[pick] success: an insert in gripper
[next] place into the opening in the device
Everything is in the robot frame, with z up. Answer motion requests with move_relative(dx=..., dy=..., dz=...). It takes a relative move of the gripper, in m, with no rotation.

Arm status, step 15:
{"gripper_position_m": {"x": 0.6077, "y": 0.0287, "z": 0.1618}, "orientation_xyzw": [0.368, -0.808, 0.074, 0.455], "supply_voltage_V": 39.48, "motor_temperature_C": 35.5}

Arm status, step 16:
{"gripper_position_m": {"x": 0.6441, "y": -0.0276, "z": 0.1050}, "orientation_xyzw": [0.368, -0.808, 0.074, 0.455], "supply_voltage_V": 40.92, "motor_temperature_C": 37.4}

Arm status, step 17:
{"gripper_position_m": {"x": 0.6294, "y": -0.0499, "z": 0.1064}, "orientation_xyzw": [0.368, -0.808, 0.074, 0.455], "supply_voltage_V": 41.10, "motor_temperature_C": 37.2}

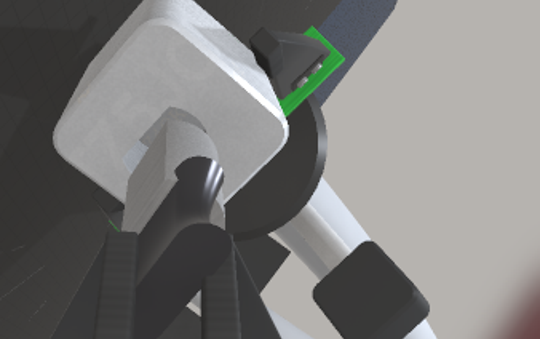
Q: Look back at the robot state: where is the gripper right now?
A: {"x": 0.6294, "y": -0.0499, "z": 0.1064}
